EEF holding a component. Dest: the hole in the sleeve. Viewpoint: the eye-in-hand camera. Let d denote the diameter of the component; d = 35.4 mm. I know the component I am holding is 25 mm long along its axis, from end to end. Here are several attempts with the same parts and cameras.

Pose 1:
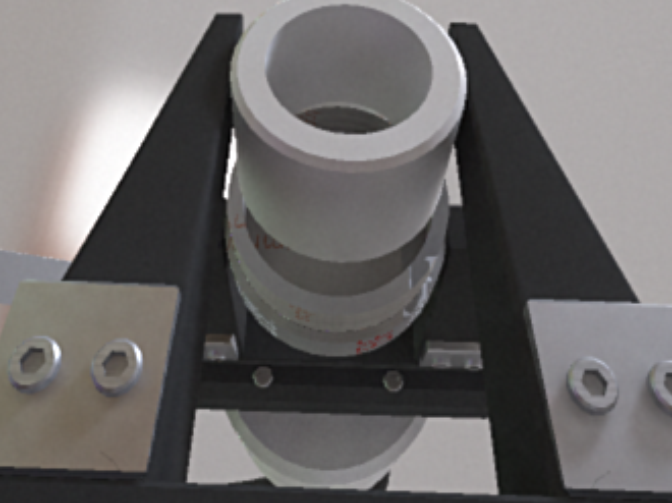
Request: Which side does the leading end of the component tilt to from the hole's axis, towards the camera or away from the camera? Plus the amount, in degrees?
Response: towards, 9°
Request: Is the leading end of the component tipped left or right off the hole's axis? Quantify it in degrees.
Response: left, 1°
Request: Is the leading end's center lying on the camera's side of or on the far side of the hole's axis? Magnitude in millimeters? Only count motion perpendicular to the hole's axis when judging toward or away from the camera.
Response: camera's side, 0.1 mm
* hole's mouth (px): (337, 192)
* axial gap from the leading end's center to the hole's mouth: 14.0 mm

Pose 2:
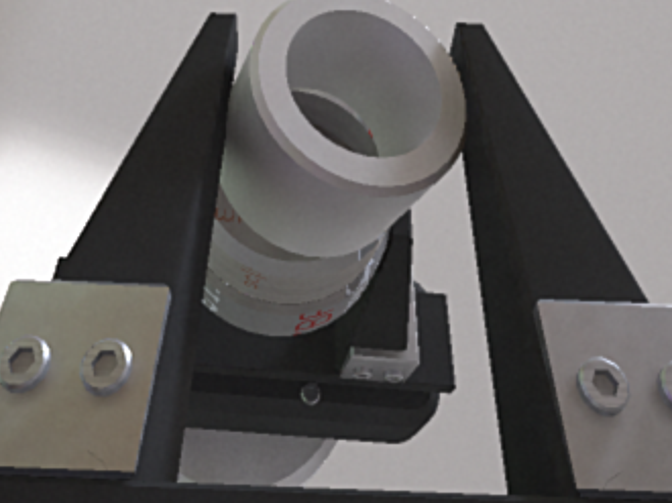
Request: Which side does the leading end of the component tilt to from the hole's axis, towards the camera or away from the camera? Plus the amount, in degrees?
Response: away, 2°
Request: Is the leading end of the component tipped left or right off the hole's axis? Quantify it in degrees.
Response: left, 10°
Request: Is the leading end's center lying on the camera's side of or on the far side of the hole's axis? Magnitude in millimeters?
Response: camera's side, 4.4 mm
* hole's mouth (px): (294, 167)
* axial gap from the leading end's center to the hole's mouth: 14.6 mm

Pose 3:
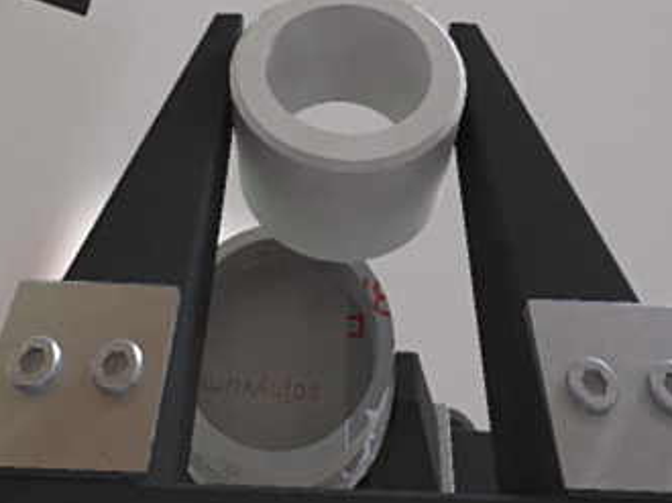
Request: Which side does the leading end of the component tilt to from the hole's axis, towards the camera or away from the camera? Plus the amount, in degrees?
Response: 0°
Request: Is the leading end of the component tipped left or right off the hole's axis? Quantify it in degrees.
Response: right, 1°
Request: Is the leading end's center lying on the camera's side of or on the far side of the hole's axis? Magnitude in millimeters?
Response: far side, 16.4 mm
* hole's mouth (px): (280, 332)
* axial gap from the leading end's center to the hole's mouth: 29.9 mm

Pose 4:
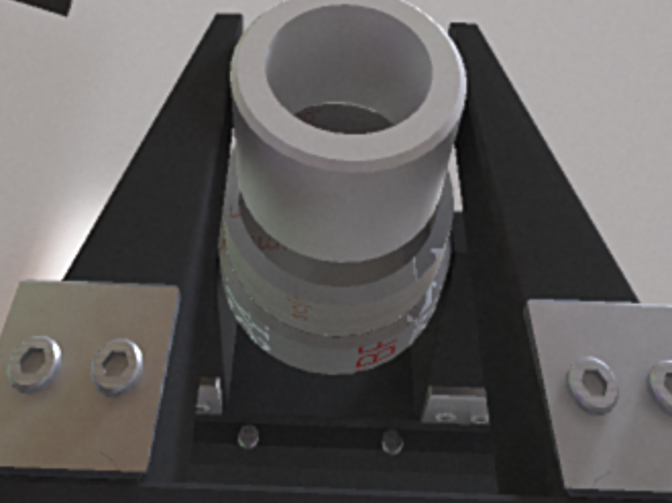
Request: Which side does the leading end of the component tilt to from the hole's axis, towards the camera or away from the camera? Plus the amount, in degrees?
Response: 0°
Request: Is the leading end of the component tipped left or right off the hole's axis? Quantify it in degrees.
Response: 0°
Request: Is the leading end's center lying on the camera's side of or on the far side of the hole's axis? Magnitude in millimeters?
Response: 0.0 mm
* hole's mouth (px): (337, 185)
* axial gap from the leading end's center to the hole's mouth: 7.7 mm

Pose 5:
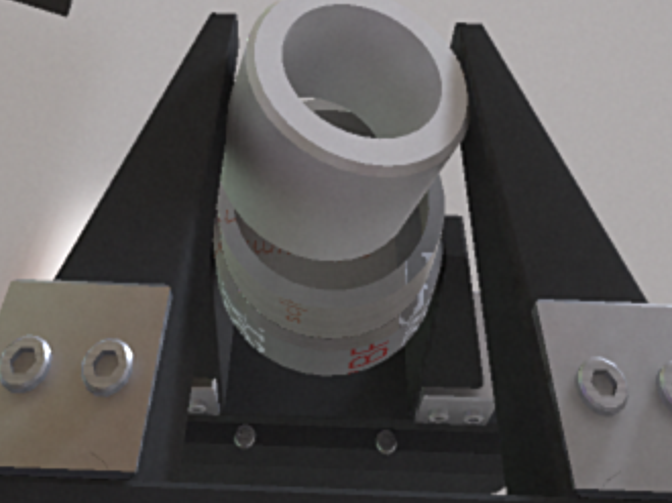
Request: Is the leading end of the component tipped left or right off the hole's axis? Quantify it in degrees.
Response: left, 14°
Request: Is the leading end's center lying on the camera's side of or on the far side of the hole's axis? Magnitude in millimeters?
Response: camera's side, 0.8 mm
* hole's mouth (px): (331, 190)
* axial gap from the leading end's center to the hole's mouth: 11.1 mm

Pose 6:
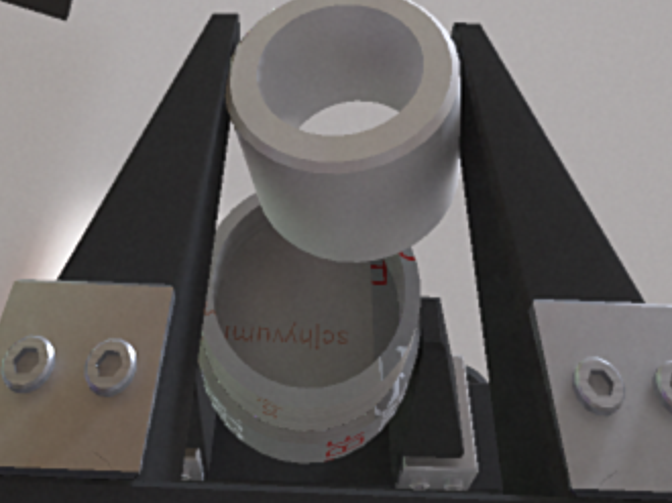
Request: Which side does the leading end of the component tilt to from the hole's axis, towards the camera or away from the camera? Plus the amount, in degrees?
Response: away, 1°
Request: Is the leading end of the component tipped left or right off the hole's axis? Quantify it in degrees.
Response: right, 9°
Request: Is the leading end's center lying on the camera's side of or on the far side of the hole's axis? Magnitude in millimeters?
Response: far side, 9.1 mm
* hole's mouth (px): (309, 279)
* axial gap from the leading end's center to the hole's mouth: 25.9 mm

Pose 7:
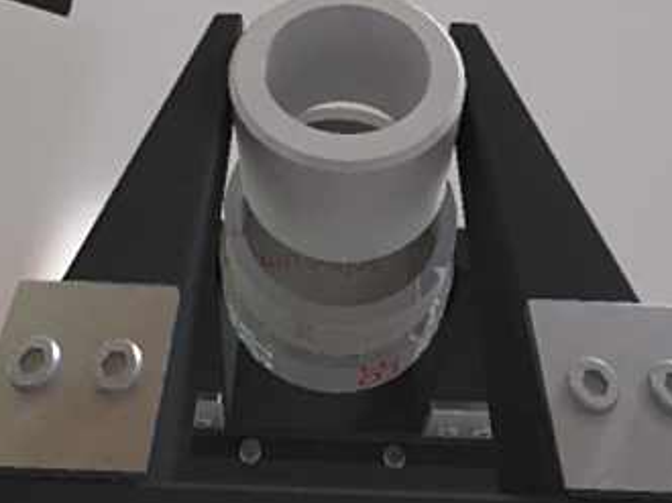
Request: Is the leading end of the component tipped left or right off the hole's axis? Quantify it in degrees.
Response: right, 2°
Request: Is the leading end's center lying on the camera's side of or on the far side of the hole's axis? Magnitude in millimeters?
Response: far side, 2.2 mm
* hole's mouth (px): (340, 202)
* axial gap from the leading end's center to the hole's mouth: 9.6 mm

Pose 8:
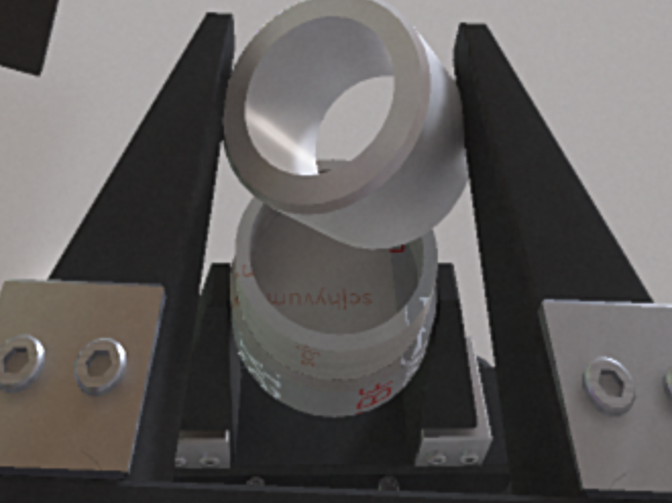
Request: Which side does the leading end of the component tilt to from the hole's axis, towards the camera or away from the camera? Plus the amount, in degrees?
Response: away, 24°
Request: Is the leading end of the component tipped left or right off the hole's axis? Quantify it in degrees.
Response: right, 25°
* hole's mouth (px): (336, 243)
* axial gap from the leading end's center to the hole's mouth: 32.1 mm
